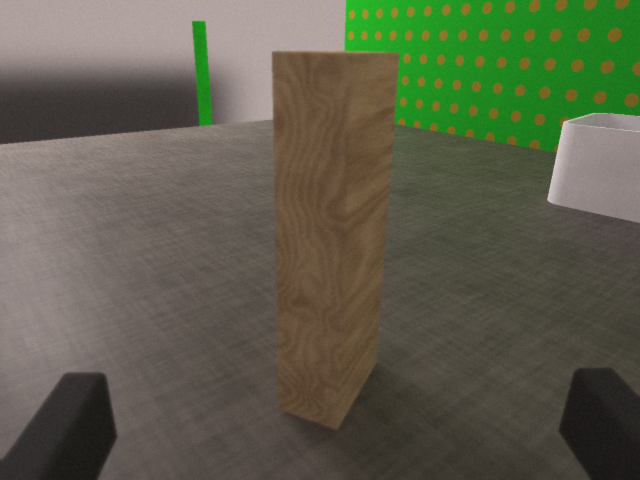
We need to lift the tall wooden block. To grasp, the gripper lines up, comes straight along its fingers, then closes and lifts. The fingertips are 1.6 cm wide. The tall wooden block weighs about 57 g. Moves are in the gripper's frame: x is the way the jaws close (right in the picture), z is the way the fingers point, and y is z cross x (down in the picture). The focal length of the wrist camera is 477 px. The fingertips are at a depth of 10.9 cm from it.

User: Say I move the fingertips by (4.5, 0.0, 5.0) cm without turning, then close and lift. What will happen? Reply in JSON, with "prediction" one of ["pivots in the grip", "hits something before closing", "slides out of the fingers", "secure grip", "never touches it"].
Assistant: {"prediction": "hits something before closing"}

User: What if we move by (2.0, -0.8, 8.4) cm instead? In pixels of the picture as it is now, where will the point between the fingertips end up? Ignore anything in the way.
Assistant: (376, 235)

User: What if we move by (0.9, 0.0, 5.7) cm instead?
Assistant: (354, 287)

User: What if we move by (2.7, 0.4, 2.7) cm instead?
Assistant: (429, 347)

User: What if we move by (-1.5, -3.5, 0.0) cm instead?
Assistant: (276, 263)

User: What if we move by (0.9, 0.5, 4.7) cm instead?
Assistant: (357, 315)
